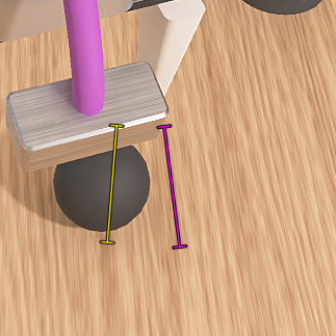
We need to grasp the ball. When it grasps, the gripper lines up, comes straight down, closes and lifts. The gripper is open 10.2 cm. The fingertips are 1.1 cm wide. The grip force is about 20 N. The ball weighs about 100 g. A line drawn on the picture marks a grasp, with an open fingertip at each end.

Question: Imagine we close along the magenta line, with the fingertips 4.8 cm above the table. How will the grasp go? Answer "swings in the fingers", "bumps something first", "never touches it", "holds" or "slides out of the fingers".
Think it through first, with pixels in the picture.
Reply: Open fingertips: (164, 126) and (179, 246)
Way in: clear.
Between the pads: nothing. They close 1.0 cm to the side of it.
Answer: never touches it
